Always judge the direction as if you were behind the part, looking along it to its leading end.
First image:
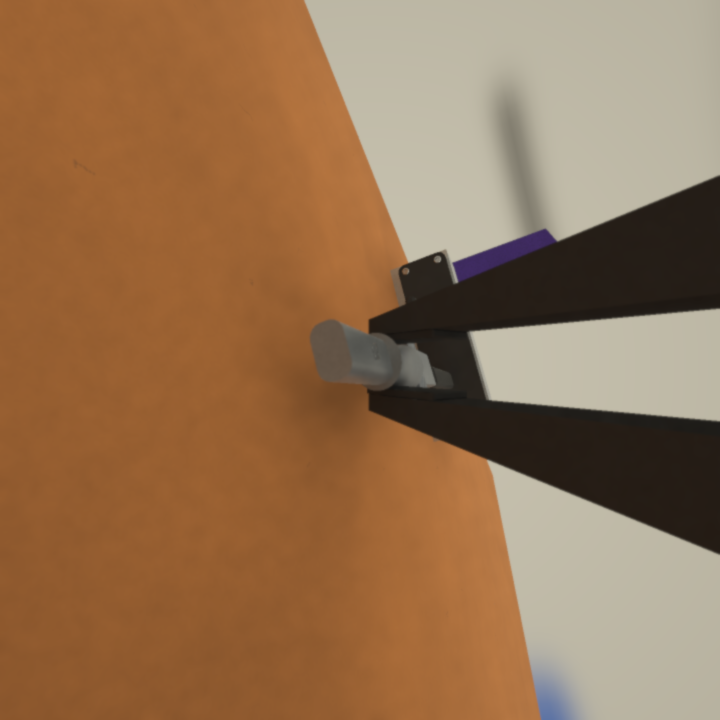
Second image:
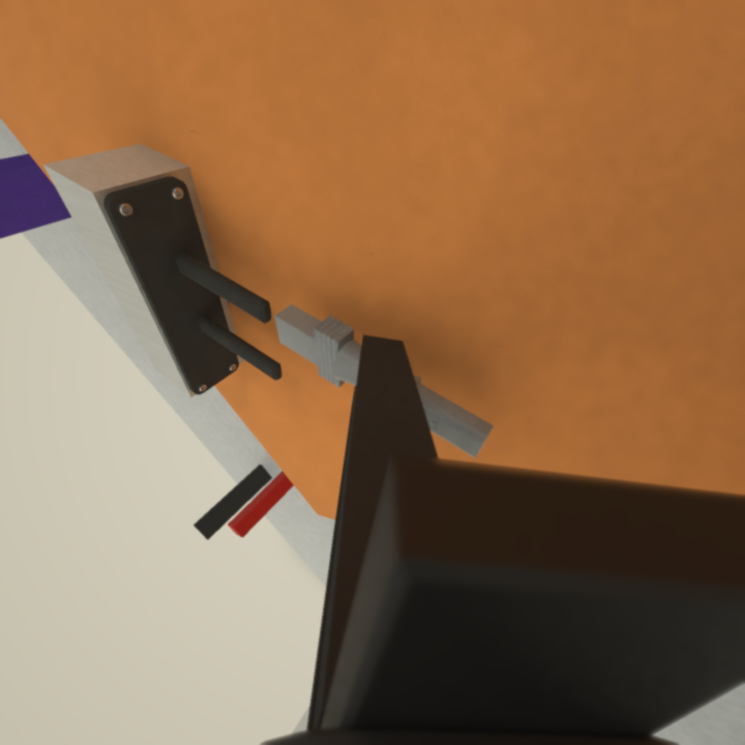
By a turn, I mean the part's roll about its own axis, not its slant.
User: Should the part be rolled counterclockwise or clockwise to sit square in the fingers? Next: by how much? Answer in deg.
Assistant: Clockwise, 18 degrees
